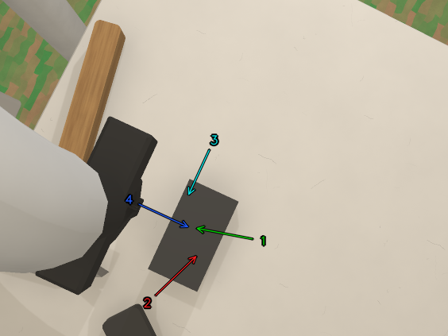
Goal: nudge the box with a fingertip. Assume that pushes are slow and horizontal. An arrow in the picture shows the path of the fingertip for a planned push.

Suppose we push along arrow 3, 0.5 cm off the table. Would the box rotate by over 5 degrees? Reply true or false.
true
